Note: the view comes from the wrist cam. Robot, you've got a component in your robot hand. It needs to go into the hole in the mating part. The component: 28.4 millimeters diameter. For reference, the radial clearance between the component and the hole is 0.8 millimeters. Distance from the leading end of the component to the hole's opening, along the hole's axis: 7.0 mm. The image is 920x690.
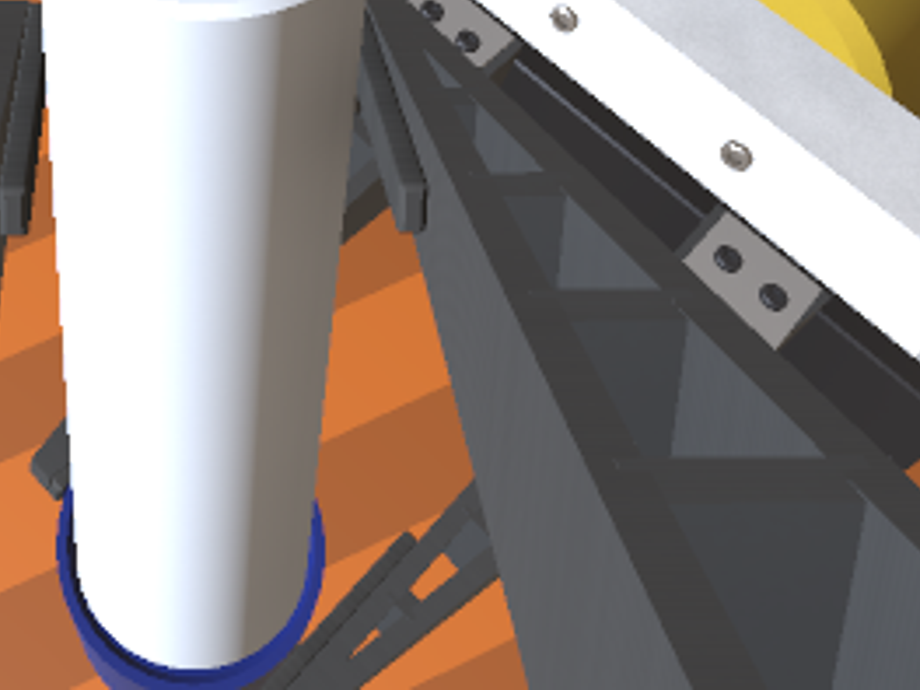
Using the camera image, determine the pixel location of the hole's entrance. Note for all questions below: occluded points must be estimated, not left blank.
(190,541)
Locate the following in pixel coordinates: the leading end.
(191,549)
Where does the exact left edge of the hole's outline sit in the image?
(74,541)
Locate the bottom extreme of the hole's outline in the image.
(192,675)
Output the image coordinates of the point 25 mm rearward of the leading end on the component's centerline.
(194,429)
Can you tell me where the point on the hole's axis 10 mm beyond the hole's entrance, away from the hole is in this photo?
(190,524)
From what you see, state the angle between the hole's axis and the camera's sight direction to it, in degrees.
10
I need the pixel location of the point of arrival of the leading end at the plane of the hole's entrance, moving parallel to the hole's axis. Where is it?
(191,560)
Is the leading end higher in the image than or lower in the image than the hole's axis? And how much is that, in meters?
0.0022 m lower
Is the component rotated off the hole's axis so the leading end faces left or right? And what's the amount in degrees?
1° left
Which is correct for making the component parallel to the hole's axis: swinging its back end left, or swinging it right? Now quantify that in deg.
1° left
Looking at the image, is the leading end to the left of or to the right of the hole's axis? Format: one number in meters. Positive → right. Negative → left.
+0.0001
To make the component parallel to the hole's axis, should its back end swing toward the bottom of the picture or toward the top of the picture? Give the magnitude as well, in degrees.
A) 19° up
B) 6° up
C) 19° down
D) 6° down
C
